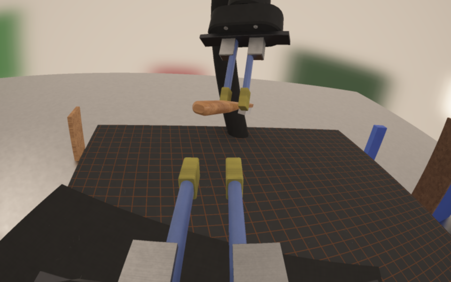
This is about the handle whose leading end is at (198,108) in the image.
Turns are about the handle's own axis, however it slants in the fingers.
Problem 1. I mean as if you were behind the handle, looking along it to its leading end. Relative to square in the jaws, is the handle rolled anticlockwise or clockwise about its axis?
anticlockwise
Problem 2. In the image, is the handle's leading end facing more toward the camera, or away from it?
toward
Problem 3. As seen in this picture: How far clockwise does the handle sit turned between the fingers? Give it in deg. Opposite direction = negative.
12
